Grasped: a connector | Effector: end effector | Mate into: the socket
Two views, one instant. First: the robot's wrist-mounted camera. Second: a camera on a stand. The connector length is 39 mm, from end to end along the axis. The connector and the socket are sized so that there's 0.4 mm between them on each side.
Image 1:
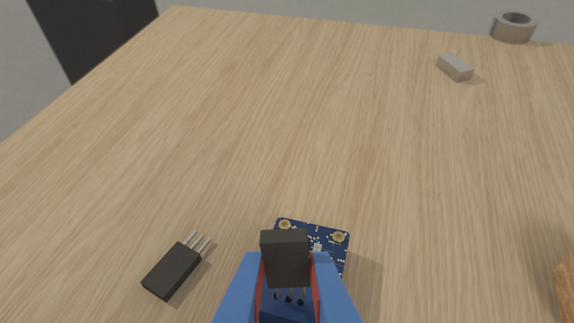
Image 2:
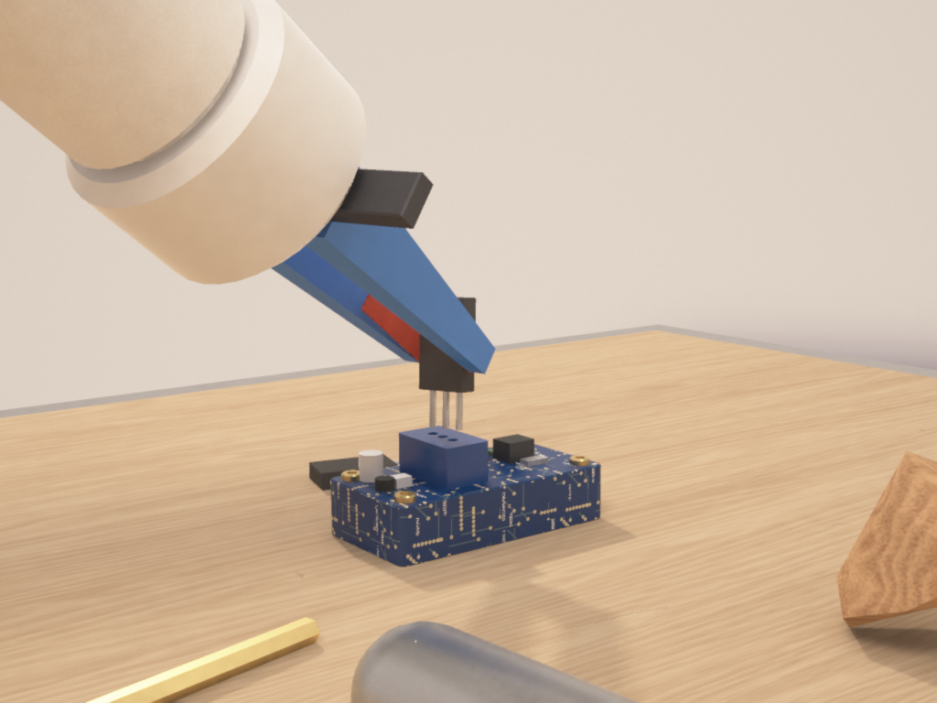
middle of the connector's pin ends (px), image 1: [291, 296]

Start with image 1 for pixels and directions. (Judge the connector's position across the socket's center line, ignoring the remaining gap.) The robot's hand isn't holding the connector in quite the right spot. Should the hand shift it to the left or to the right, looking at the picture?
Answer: It should shift it to the left.

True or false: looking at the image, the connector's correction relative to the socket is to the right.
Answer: False
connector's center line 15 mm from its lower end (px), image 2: [446, 378]
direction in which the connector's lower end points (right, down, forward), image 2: [-0.02, 1.00, 0.05]
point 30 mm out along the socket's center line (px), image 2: [441, 337]
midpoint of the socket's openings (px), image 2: [442, 436]
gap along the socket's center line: 0.28 cm
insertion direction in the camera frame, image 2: [0.01, 0.99, 0.17]
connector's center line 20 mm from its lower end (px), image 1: [287, 268]

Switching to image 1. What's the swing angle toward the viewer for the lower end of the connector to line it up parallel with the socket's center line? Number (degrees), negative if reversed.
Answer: -6

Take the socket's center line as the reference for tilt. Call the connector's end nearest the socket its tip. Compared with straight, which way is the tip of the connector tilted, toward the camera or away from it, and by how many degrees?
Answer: Toward the camera, 6°

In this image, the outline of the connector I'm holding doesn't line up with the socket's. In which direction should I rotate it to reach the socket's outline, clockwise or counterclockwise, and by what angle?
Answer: Clockwise, 16°.

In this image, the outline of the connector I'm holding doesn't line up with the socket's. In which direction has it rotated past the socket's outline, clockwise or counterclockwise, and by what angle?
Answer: Counterclockwise, 16°.

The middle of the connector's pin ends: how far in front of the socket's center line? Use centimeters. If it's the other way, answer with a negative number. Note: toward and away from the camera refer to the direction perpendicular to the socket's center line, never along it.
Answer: +0.02

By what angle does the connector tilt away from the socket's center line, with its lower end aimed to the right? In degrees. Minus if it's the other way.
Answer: +3
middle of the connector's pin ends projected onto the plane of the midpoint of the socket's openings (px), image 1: [291, 299]
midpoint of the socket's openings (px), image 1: [288, 299]
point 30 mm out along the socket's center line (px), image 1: [286, 263]
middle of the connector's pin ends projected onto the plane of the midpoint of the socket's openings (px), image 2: [445, 437]
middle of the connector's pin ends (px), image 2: [445, 428]
